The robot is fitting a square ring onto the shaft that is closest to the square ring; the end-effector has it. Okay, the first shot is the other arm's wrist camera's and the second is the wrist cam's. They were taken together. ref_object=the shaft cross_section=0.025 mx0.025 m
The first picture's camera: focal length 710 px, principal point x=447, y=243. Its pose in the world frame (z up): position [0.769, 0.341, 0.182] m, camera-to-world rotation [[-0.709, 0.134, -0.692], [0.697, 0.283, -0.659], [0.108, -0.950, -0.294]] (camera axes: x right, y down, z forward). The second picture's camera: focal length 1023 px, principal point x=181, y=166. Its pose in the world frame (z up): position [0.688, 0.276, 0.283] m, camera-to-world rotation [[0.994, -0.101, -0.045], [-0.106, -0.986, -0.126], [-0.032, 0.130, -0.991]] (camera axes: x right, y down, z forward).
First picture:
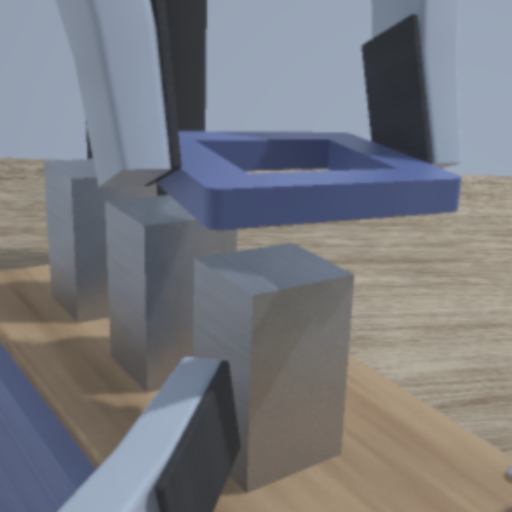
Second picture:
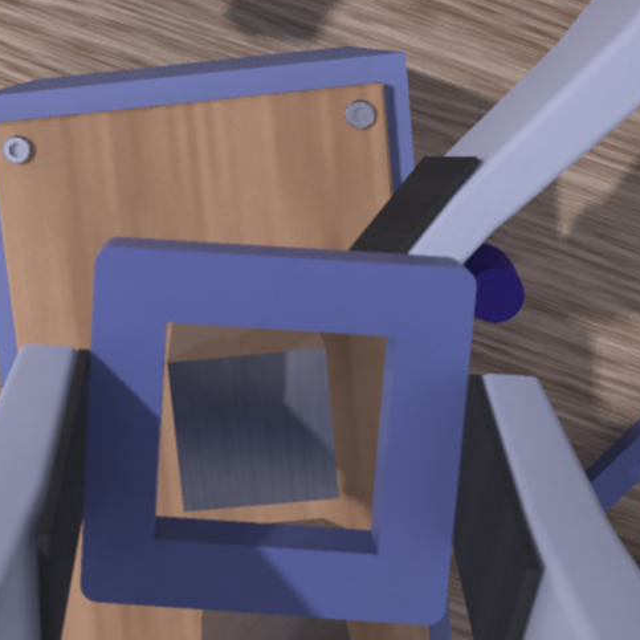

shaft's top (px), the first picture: x=274, y=266
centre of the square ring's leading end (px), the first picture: x=292, y=187
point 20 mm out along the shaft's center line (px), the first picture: x=277, y=177
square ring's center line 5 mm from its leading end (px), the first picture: x=293, y=162
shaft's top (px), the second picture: x=253, y=431
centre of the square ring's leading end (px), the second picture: x=270, y=420
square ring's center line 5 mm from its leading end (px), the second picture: x=272, y=434
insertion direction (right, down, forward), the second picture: [0.03, -0.13, 0.99]
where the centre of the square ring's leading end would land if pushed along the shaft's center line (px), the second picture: x=263, y=372
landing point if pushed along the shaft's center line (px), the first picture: x=288, y=281
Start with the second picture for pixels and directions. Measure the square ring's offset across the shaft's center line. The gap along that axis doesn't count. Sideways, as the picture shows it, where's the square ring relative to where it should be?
Too far right
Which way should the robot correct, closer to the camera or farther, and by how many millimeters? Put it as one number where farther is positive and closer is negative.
+9.5 mm
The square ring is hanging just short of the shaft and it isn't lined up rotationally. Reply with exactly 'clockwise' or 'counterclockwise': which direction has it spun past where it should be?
clockwise
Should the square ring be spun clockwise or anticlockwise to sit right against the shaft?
anticlockwise
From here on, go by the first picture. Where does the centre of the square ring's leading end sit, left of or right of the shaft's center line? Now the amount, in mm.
right, 3.1 mm
